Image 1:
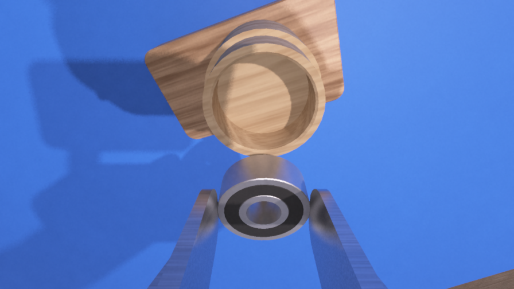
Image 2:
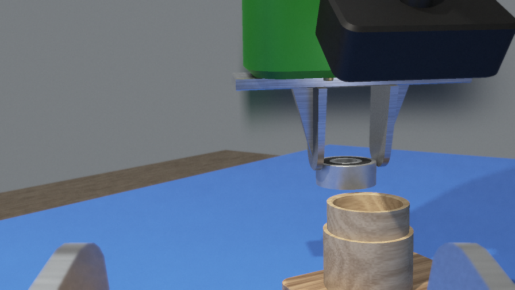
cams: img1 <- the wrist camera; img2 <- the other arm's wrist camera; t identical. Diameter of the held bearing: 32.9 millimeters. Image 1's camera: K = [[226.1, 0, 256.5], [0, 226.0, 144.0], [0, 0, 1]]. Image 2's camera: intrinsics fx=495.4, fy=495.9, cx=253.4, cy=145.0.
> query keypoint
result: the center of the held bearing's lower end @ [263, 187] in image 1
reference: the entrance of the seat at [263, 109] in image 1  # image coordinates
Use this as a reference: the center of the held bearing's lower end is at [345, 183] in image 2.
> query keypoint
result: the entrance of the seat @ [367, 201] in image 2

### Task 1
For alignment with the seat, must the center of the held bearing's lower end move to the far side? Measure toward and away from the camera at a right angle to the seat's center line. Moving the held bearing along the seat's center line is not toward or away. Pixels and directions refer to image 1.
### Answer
no

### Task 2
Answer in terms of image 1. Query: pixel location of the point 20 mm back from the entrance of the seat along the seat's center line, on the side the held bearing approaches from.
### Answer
[265, 143]

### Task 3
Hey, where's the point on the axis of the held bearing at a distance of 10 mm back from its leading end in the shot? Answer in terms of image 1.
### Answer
[263, 207]

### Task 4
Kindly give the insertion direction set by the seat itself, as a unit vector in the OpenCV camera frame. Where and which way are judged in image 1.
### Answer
[0.00, -0.56, 0.83]

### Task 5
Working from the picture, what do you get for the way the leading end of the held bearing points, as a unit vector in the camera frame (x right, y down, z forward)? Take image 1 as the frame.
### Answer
[0.00, -0.56, 0.83]

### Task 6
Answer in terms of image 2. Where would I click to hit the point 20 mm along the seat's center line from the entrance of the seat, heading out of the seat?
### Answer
[367, 161]

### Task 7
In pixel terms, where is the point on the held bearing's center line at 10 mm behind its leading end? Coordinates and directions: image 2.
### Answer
[345, 165]

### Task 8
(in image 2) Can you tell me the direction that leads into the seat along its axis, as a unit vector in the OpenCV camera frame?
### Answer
[0.03, 0.99, 0.14]

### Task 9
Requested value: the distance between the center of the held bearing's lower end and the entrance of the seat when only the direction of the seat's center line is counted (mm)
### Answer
2

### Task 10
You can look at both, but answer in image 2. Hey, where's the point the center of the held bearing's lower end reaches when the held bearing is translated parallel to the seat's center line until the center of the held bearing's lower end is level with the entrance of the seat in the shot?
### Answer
[345, 186]

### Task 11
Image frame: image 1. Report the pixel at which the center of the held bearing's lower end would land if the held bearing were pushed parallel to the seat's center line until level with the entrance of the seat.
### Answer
[262, 183]
